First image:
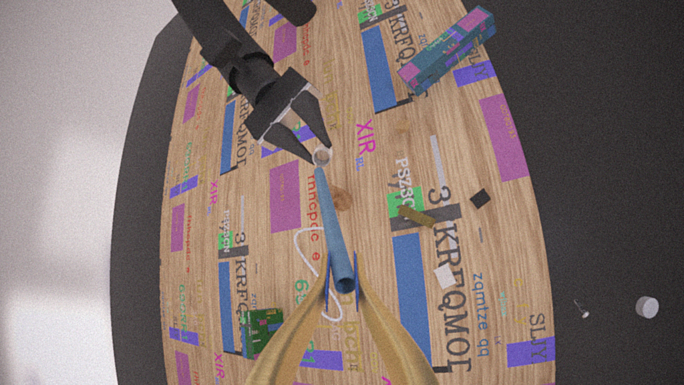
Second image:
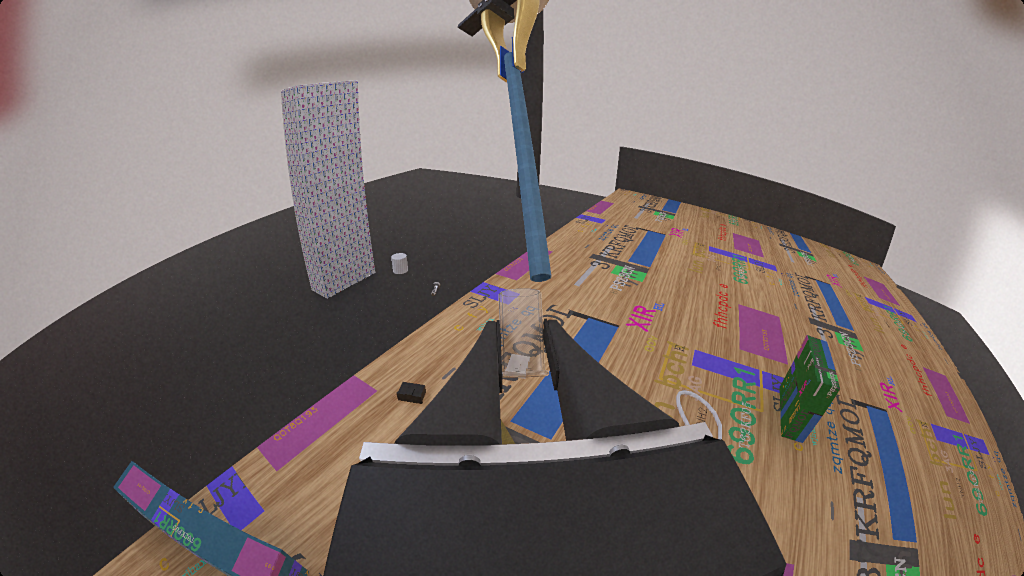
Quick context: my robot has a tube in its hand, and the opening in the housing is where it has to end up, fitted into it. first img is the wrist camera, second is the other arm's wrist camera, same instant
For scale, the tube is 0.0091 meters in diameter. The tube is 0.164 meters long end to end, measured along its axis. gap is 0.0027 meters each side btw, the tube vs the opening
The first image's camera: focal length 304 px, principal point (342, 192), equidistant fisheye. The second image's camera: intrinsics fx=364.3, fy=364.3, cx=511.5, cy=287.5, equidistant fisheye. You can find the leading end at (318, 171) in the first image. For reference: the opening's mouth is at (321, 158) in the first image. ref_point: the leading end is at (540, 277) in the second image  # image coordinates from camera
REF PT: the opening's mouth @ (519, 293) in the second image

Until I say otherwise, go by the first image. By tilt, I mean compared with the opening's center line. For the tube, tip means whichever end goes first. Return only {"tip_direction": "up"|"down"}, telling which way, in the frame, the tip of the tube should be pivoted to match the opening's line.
{"tip_direction": "down"}

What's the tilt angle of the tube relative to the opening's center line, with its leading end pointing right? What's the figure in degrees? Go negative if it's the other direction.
-7.7

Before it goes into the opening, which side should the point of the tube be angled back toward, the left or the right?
It should be angled back toward the right.

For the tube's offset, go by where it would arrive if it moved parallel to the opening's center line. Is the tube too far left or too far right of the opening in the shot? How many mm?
Left, 1.9 mm

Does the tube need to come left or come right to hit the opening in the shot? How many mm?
Right, 1.9 mm

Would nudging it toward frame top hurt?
No

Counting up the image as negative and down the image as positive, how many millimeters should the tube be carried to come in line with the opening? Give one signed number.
-11.3 mm

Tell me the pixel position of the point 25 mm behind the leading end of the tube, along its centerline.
(320, 180)

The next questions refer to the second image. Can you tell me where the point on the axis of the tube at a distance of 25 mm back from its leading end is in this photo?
(534, 227)

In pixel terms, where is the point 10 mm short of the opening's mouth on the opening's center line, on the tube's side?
(518, 268)

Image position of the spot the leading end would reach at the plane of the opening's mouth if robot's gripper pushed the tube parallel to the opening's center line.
(541, 295)

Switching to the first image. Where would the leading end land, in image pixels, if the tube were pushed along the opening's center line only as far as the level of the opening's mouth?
(319, 170)
